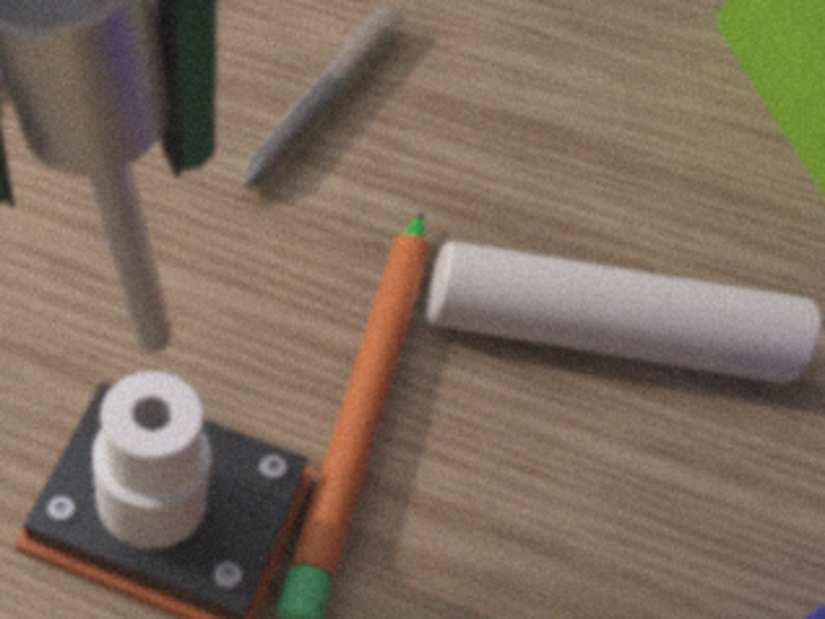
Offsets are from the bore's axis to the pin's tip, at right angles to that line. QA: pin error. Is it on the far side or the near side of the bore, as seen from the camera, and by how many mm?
Near side, 1.5 mm
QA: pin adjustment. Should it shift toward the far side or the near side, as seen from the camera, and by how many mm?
Far side, 1.5 mm
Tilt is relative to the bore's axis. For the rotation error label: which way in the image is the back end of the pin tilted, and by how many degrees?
Left, 9°
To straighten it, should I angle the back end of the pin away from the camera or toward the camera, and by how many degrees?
Away from the camera, 5 degrees
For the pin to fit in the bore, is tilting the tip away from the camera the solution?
No
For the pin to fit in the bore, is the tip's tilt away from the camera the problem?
Yes
